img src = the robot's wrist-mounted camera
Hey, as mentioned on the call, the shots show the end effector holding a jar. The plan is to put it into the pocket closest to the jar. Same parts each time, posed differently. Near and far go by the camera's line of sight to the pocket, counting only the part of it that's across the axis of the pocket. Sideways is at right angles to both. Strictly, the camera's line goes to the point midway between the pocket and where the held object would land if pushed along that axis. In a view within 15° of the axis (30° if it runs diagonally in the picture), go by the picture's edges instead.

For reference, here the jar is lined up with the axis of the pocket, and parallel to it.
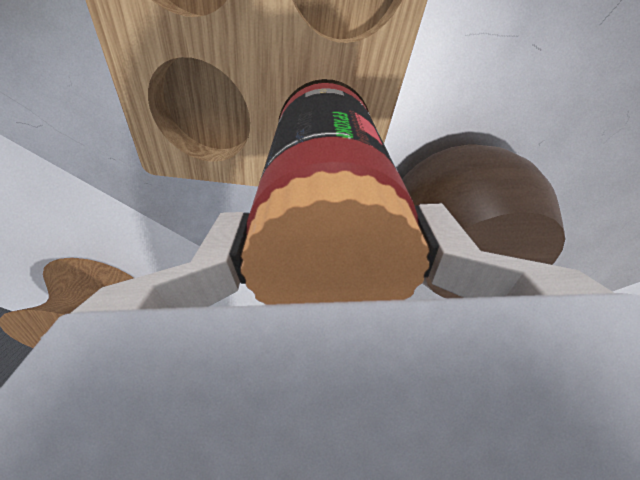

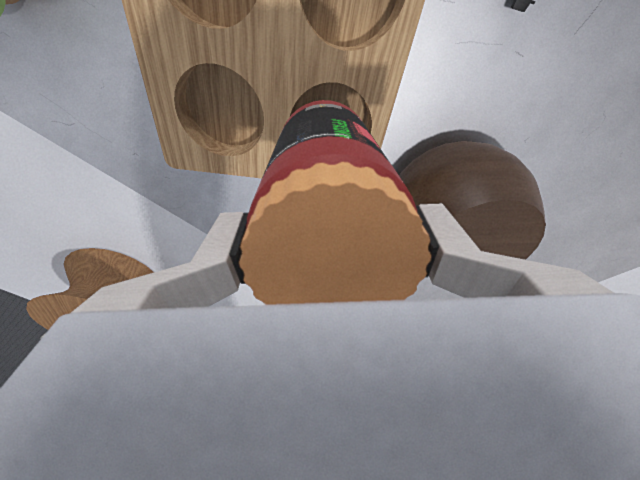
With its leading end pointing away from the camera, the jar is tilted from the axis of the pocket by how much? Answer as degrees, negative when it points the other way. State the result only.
6
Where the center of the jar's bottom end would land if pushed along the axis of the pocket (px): (323, 135)
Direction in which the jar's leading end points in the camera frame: [-0.01, -0.58, 0.81]
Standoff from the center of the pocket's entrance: 21.9 mm

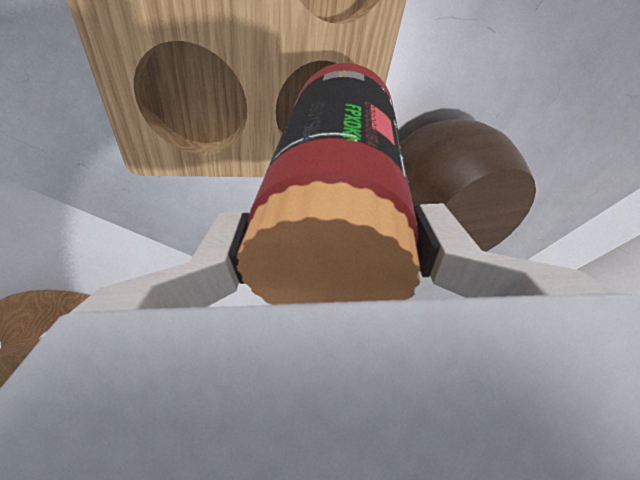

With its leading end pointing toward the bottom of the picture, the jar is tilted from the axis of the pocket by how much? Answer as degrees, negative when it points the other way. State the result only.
-8
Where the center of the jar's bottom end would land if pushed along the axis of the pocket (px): (334, 109)
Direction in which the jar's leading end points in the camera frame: [0.11, -0.74, 0.66]
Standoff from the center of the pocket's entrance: 16.9 mm

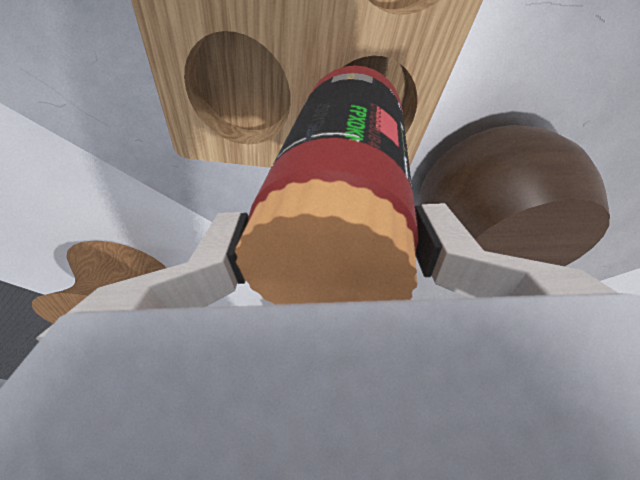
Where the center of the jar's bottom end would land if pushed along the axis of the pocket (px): (351, 116)
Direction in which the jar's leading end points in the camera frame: [0.16, -0.73, 0.67]
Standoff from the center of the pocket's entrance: 4.3 mm
